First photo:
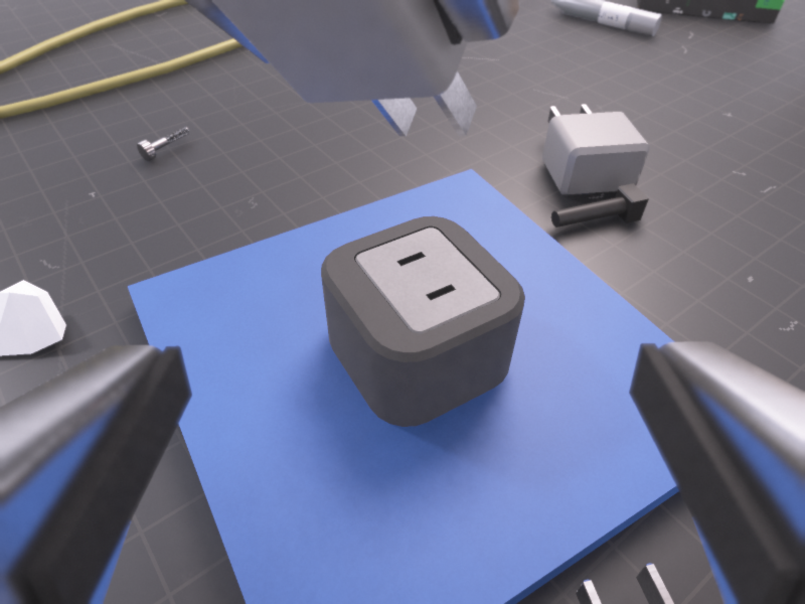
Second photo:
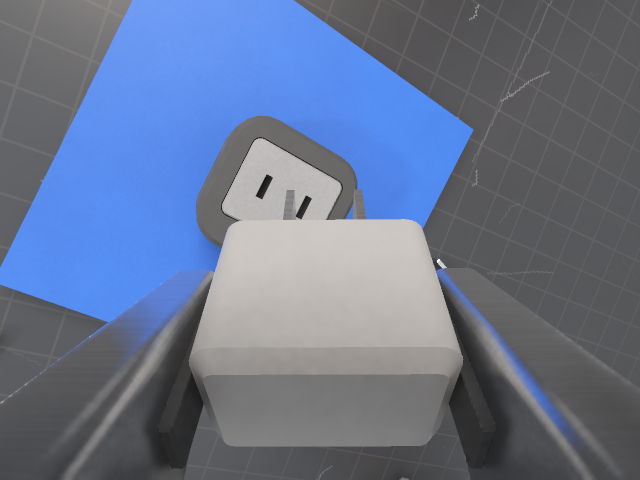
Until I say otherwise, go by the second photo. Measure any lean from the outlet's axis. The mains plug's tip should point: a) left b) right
a
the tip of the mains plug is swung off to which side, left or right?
right
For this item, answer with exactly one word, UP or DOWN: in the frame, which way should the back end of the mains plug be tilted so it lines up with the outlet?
UP
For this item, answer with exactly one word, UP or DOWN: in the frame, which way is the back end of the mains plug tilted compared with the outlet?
DOWN
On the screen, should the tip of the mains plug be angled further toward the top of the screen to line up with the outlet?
No
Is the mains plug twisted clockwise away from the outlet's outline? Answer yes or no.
No
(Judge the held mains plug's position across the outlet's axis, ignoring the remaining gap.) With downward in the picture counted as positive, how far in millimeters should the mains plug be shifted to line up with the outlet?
+2 mm
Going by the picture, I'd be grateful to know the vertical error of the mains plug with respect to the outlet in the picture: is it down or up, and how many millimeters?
Up, 2 mm
